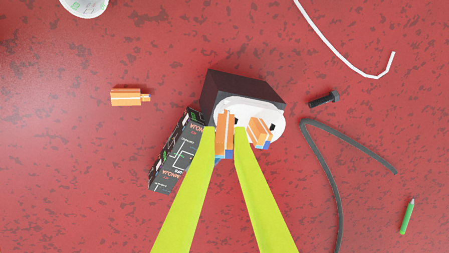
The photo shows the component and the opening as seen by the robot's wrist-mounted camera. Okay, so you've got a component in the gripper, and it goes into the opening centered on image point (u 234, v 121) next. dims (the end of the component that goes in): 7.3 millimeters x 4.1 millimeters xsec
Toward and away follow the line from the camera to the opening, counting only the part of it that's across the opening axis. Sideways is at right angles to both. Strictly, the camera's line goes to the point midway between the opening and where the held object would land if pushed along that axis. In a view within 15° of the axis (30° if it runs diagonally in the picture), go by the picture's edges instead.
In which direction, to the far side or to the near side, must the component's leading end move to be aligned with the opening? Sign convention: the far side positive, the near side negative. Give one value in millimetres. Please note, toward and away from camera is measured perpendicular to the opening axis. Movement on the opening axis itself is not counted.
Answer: 27

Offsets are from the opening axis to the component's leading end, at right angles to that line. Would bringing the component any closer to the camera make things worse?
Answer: Yes

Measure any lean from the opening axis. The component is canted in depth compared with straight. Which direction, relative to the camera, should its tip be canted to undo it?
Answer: Away from the camera

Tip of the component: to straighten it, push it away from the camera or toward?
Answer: Away

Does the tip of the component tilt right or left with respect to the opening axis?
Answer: right

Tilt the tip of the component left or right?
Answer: Left

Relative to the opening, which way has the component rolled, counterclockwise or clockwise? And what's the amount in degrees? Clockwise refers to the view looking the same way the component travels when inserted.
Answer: Unclear from this view: somewhere between 4.0° counterclockwise and 35.0° counterclockwise. I'd look again from closer, or from another side.
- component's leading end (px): (227, 112)
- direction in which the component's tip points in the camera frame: [0.06, -0.67, 0.74]
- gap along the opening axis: 29 mm
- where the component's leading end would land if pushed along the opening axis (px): (218, 95)
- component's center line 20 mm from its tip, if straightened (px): (234, 128)
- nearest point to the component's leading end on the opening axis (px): (244, 141)
